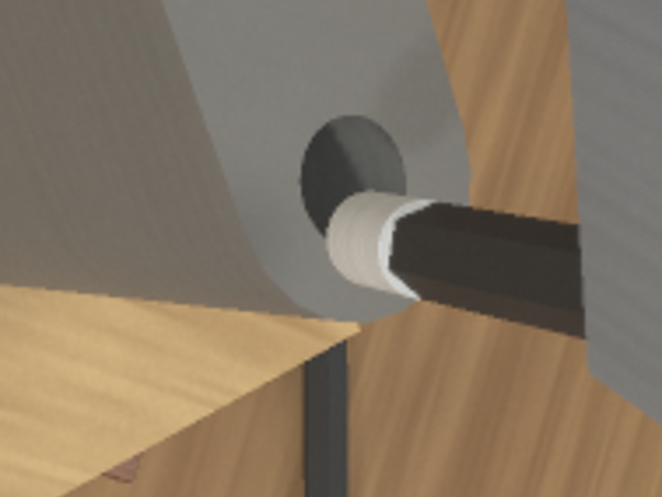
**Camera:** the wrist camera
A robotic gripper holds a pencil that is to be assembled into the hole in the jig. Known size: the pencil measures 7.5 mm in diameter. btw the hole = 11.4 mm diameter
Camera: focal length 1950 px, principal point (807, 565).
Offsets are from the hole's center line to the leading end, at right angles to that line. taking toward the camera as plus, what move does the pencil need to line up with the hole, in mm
-7.5 mm
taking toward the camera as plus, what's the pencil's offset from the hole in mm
+7.5 mm
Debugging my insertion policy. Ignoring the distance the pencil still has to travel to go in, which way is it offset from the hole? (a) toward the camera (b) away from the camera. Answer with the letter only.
a
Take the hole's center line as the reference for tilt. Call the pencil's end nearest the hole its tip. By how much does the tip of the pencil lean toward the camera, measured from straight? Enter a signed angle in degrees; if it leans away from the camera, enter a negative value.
-12°
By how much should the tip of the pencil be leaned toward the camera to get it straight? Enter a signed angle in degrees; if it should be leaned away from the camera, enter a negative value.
12°
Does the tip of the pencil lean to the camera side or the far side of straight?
It leans to the far side, by 12°.
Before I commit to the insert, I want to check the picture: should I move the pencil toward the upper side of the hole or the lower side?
Move it toward the upper side in the picture.
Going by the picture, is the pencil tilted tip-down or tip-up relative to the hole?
tip-up
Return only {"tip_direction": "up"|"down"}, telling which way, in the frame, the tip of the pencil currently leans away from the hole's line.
{"tip_direction": "up"}
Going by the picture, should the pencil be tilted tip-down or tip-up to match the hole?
tip-down
